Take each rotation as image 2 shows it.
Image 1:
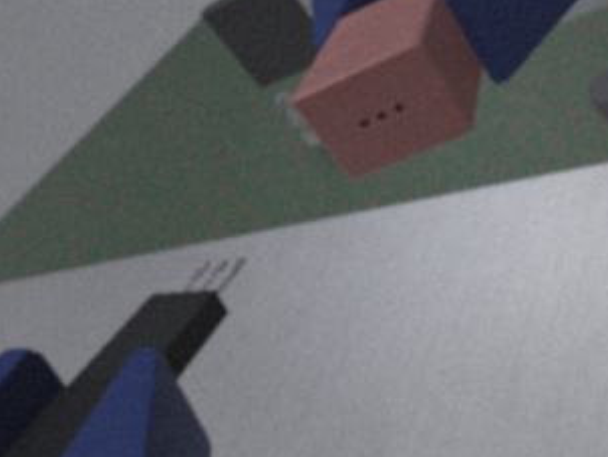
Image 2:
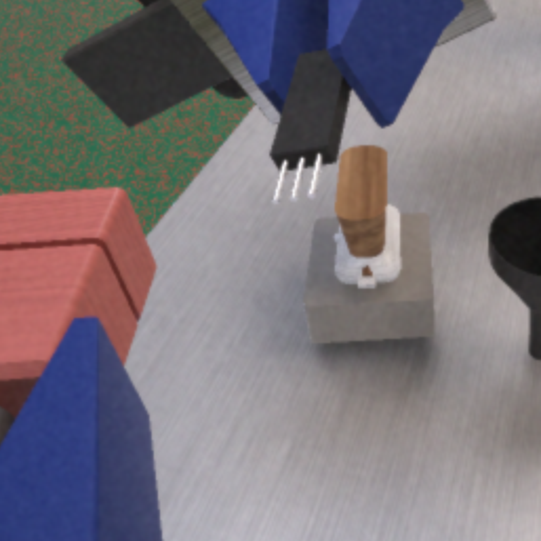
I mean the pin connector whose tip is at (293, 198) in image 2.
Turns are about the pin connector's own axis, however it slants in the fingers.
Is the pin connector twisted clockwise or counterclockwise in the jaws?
Clockwise
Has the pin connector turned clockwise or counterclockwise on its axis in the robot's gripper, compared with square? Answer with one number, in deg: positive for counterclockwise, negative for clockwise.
-11
